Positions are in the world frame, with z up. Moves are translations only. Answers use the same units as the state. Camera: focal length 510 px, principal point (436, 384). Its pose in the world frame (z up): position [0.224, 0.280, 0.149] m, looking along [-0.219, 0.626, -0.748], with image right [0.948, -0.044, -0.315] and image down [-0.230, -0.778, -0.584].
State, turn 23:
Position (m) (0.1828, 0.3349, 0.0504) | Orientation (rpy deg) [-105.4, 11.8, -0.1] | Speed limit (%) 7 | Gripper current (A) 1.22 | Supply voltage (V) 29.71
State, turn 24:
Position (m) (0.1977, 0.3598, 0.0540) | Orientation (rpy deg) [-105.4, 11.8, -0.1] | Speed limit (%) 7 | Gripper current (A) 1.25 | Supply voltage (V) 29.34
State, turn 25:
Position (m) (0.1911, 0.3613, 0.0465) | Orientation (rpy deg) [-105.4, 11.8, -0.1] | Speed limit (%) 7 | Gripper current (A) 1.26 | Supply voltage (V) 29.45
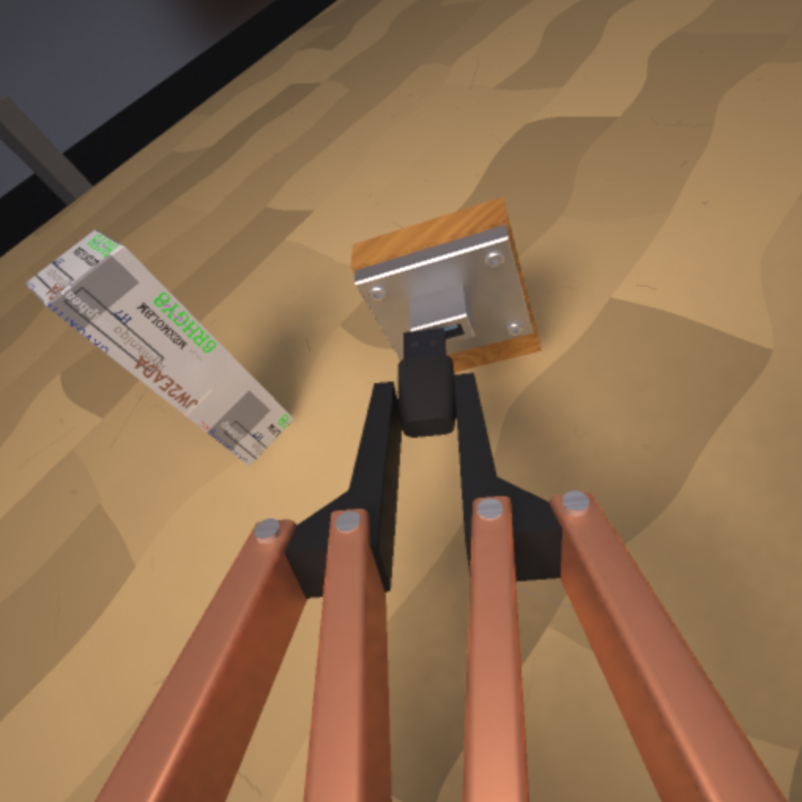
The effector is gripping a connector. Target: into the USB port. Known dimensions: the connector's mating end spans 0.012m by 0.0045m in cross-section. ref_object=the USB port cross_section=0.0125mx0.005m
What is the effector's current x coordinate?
0.1911

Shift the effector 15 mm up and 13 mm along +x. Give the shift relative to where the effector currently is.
(0.0130, 0.0000, 0.0150)

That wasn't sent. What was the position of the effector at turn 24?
(0.1977, 0.3598, 0.0540)
